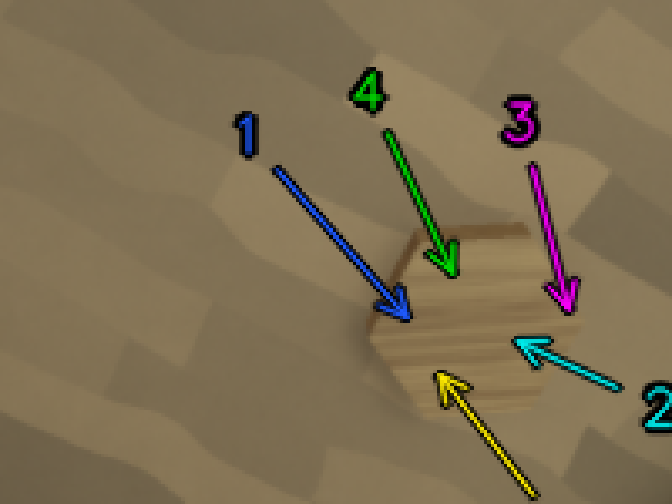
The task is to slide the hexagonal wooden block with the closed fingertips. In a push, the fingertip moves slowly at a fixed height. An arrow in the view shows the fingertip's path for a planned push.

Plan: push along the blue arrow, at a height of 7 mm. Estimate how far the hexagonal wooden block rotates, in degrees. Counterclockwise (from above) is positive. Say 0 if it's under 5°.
18
